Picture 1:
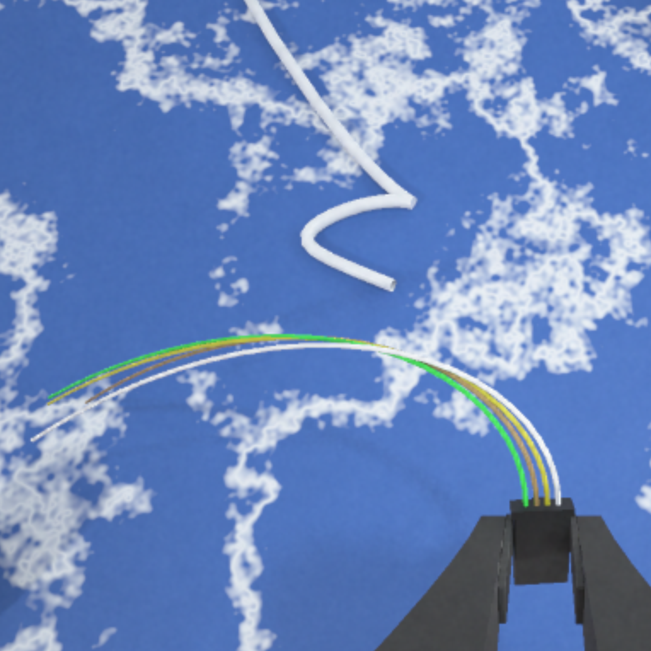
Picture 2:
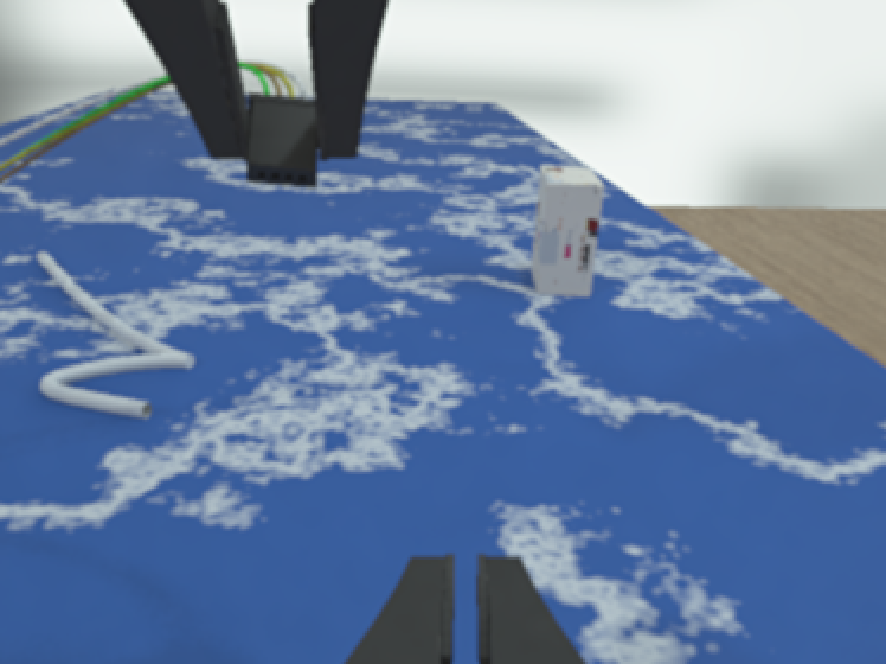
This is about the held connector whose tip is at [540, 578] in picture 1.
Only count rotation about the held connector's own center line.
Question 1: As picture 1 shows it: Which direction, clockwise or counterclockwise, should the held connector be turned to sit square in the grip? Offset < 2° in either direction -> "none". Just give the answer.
Clockwise
